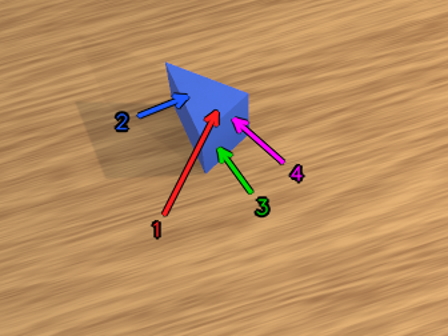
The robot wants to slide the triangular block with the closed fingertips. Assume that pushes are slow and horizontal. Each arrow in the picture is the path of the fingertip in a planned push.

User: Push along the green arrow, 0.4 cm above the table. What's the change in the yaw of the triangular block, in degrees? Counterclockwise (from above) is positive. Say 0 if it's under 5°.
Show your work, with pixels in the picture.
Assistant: The push goes from (250, 191) to (219, 149).
In the picture, it goes mostly up.
The center of mass is at (206, 117). Projected to the push's height, it's at (208, 133).
The push's line passes through the center of mass.
Pushing up, through the center of mass, slides it with almost no turn.
Answer: 0
